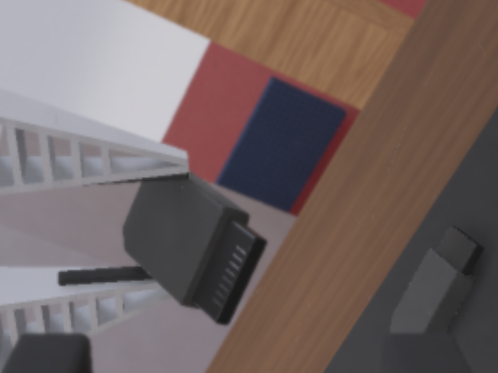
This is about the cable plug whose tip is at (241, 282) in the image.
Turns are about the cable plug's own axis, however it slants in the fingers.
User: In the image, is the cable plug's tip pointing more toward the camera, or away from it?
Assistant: toward
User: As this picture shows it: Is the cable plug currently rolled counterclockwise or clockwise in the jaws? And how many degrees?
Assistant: 29° clockwise
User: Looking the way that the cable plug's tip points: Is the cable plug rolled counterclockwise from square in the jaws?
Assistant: yes
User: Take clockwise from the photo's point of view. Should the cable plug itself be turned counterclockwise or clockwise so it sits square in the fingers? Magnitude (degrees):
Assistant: 29° counterclockwise
